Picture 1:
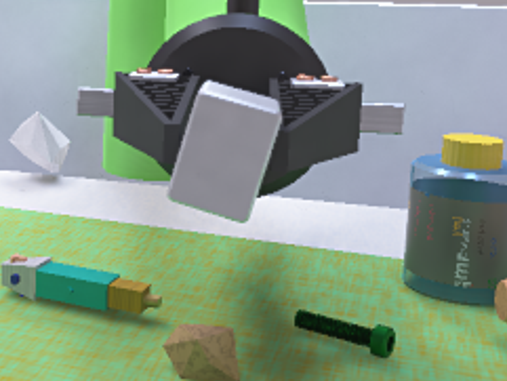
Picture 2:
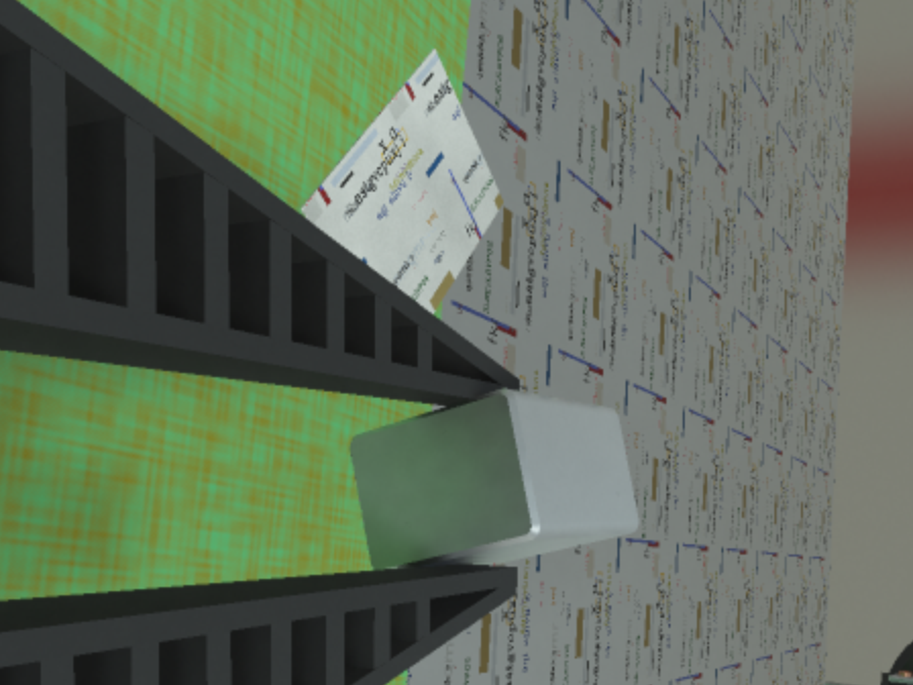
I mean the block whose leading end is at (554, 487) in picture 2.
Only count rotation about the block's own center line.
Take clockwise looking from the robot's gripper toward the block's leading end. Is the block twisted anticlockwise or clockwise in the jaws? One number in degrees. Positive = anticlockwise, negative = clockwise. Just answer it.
14

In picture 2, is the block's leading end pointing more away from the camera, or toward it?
away
